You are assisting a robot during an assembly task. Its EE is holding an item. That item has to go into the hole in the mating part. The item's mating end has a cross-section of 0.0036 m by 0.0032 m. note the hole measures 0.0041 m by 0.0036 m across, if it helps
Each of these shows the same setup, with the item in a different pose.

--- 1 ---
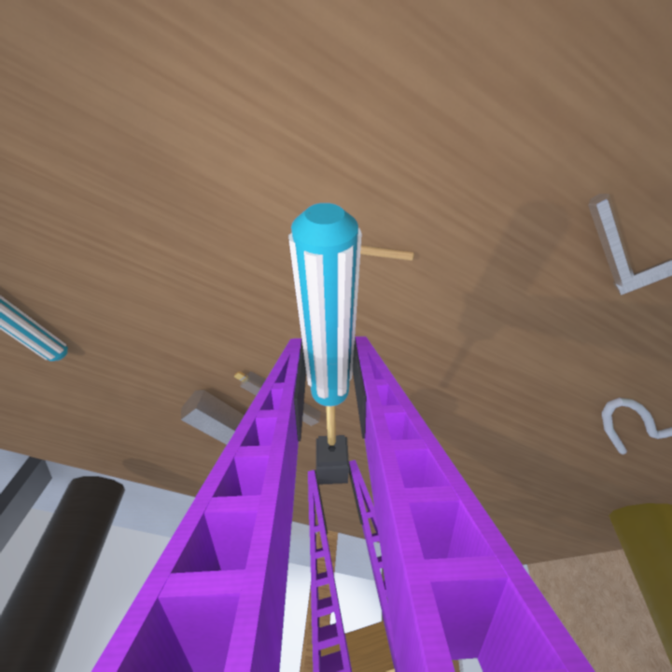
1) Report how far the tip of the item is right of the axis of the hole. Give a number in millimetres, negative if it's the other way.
0.0

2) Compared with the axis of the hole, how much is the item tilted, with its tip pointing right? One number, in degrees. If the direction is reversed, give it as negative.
0

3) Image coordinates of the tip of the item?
[331, 442]

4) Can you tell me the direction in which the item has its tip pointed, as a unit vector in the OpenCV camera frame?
[-0.01, 0.63, 0.78]

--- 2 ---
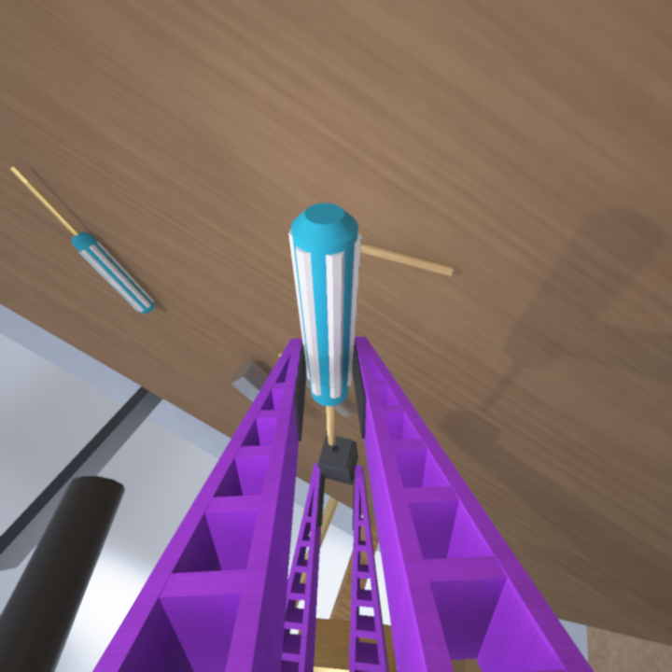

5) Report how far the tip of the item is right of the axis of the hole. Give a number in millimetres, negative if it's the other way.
-0.9

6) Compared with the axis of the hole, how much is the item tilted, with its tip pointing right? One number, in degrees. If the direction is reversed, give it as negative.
-6

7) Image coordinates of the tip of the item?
[331, 442]

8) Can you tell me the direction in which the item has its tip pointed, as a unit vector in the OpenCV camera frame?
[-0.01, 0.63, 0.78]
